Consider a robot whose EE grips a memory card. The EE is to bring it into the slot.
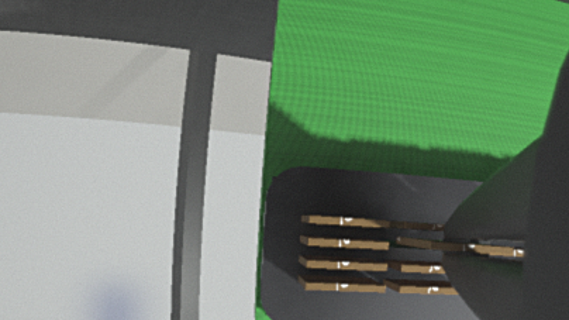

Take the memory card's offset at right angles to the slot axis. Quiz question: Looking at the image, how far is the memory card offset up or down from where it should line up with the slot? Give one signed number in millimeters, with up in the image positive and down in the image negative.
+1.5 mm
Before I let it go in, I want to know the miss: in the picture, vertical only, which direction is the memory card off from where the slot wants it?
Up
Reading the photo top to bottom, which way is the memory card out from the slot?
Toward the top
